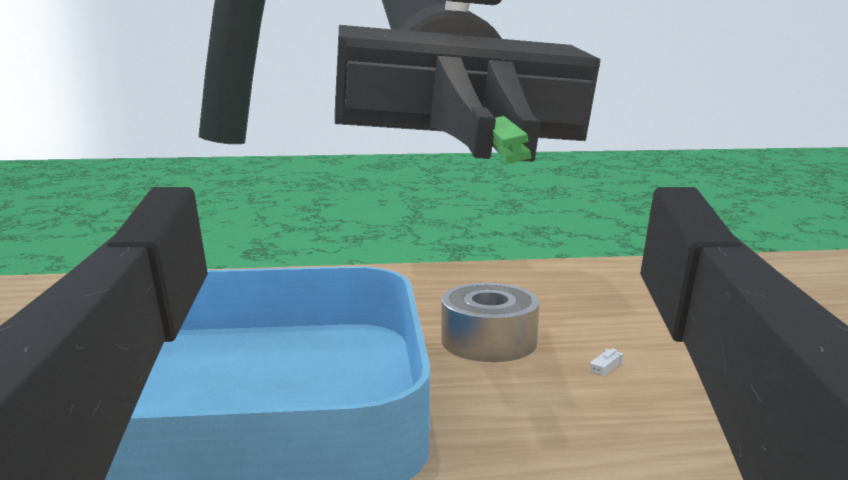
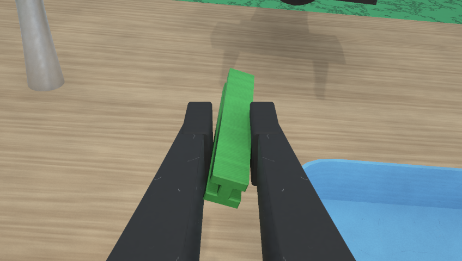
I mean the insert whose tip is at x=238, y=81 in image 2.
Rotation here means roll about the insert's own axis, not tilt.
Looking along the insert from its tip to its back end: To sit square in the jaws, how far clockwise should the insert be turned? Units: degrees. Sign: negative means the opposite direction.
17
